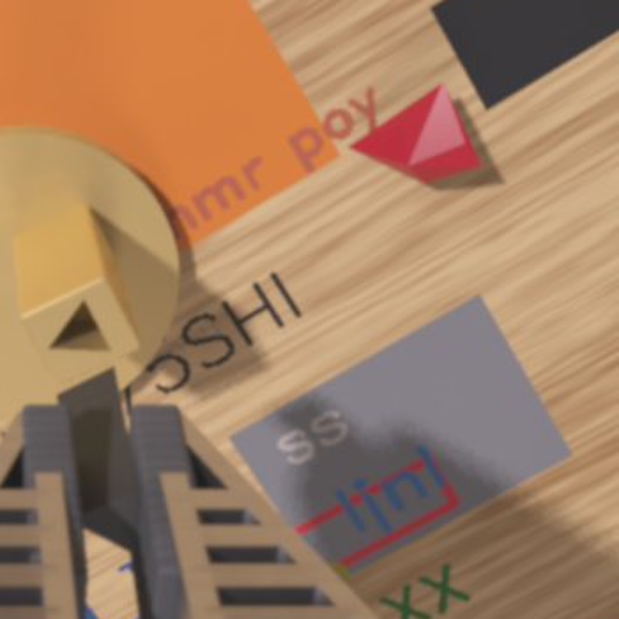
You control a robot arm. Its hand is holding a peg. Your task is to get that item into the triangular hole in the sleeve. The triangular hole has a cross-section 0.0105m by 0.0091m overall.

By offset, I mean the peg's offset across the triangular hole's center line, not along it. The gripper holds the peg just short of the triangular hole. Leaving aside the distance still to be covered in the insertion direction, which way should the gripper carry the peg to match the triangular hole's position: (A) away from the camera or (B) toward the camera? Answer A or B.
B
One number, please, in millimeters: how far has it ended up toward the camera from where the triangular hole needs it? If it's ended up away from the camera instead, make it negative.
-0.7 mm
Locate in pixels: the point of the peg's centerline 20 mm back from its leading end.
[105, 464]
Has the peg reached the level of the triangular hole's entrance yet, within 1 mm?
No
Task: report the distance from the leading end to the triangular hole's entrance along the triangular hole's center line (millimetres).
21.4
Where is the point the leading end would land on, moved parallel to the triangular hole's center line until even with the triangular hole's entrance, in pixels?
[82, 336]
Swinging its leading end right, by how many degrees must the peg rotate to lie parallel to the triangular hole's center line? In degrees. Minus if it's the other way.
-1
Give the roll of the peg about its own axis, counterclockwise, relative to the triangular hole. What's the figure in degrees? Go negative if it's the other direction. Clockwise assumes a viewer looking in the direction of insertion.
-27
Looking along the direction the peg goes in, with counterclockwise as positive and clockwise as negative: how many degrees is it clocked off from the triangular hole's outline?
-27°
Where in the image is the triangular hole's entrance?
[81, 333]
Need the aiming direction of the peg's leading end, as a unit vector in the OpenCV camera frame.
[0.02, -0.35, 0.93]
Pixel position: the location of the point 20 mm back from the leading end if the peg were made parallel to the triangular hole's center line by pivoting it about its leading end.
[107, 461]
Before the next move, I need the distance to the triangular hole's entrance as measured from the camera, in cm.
21.5 cm
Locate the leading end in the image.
[94, 394]
